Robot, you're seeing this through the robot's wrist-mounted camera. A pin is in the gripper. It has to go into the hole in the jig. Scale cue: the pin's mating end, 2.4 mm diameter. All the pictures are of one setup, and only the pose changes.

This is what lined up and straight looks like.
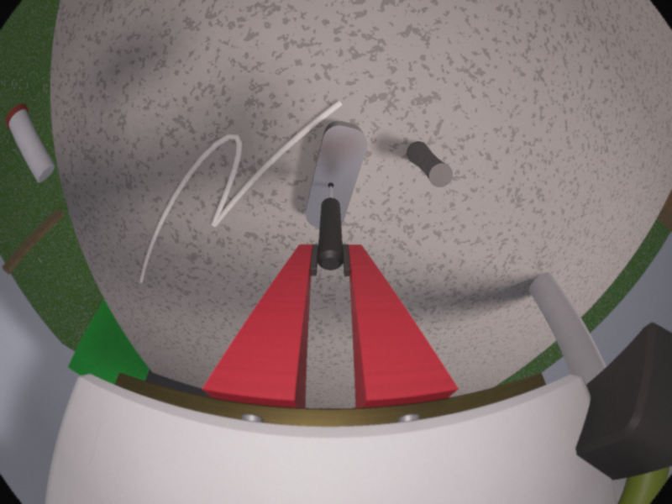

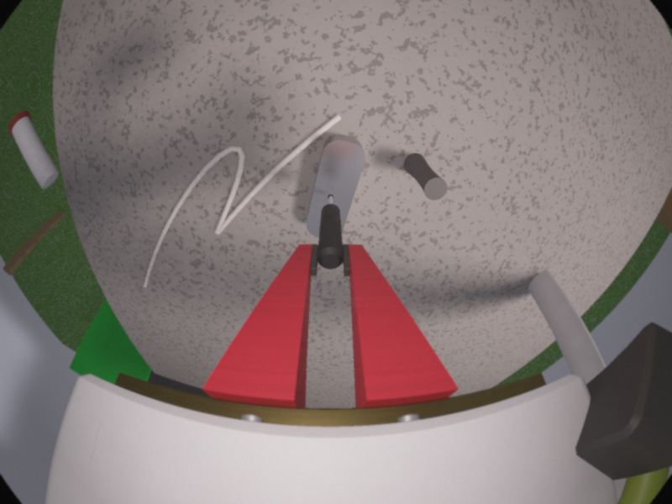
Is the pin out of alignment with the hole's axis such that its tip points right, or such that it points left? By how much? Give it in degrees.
0 deg
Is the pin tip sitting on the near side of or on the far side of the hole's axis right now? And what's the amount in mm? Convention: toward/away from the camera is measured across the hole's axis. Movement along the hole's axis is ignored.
Near side, 3 mm
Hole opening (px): (330, 197)
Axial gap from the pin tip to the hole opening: 4 mm

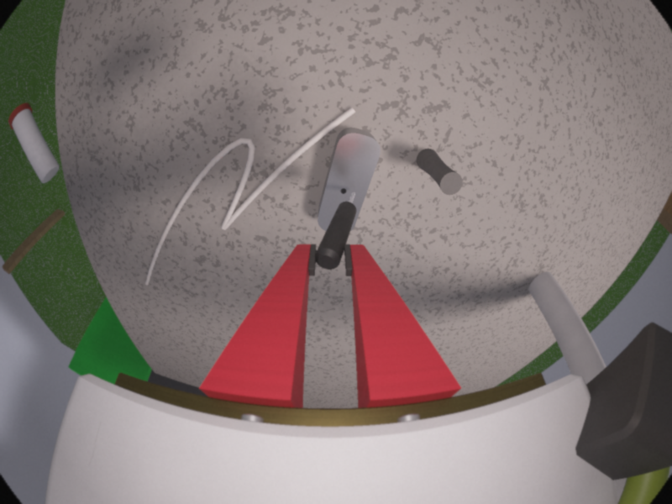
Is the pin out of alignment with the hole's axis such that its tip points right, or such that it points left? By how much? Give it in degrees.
Right, 12 deg
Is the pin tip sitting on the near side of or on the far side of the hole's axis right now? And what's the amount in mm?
0 mm
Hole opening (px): (343, 191)
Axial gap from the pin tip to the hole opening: 4 mm

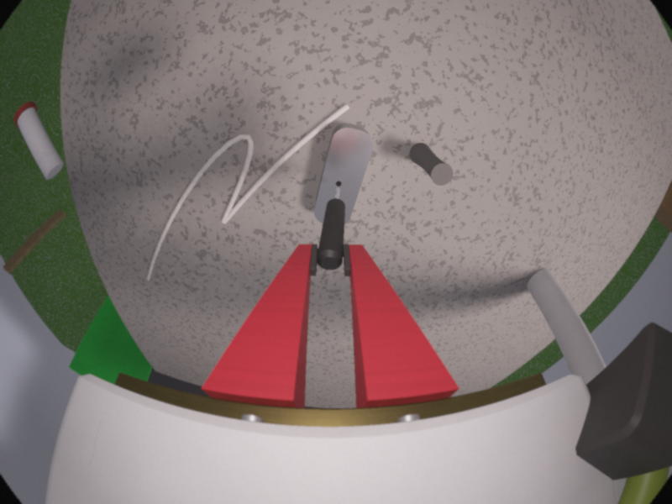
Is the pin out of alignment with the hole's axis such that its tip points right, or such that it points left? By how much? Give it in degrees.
Right, 4 deg
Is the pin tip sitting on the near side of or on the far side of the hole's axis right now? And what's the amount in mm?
Near side, 2 mm
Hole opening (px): (338, 183)
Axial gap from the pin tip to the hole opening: 11 mm

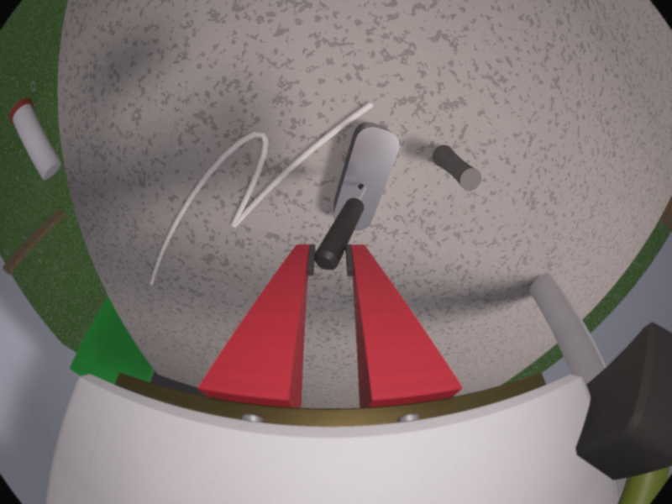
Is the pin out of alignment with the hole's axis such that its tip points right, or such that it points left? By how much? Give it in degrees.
Right, 19 deg
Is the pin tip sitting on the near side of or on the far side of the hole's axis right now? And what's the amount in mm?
Near side, 1 mm
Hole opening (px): (361, 186)
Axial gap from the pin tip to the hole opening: 3 mm

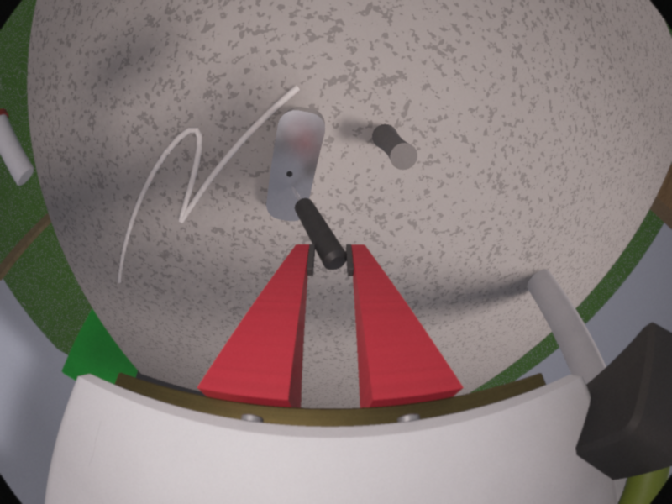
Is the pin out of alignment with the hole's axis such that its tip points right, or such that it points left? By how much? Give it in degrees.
Left, 19 deg
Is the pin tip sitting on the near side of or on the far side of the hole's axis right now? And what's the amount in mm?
Far side, 8 mm
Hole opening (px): (289, 174)
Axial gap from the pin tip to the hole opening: 0 mm
